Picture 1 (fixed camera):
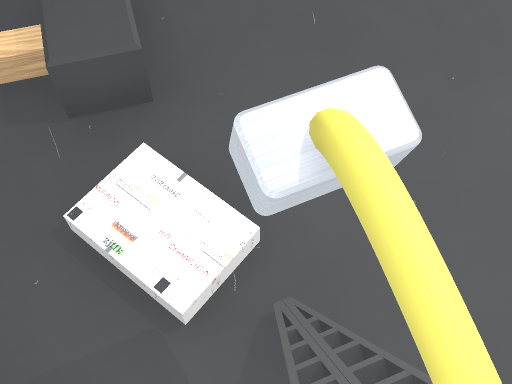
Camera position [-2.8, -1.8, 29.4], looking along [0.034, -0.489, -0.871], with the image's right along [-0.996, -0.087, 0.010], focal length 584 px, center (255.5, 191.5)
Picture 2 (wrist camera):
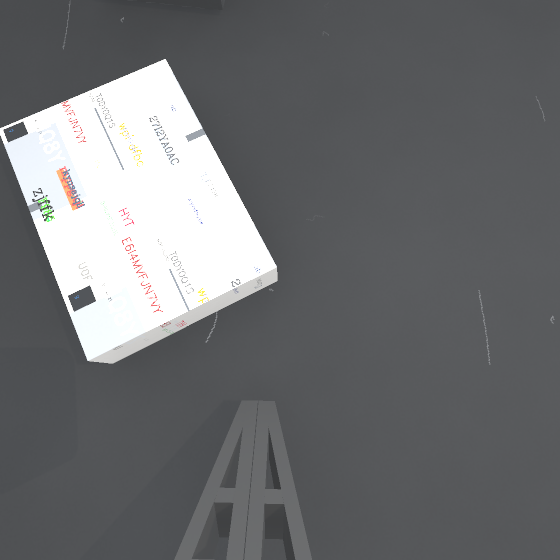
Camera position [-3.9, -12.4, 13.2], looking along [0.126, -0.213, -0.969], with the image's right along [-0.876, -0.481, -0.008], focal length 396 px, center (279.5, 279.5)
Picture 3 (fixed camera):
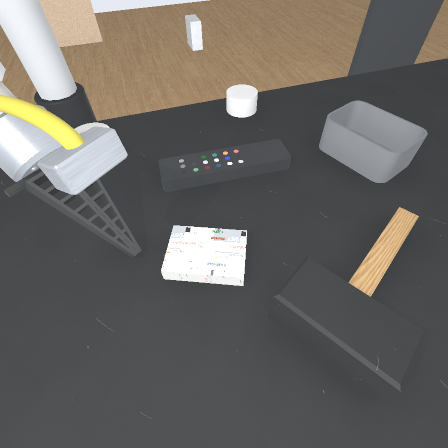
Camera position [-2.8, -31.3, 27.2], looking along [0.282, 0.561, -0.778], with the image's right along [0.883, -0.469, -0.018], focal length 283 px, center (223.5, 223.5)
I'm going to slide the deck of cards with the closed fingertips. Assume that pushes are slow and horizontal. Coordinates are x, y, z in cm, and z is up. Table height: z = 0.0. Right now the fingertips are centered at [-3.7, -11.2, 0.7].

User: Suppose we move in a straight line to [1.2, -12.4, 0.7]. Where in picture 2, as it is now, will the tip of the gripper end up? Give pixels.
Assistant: [145, 303]

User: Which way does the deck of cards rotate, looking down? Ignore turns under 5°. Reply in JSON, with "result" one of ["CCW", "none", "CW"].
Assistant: {"result": "CW"}

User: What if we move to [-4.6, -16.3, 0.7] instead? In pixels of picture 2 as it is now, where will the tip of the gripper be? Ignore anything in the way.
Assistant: [358, 283]
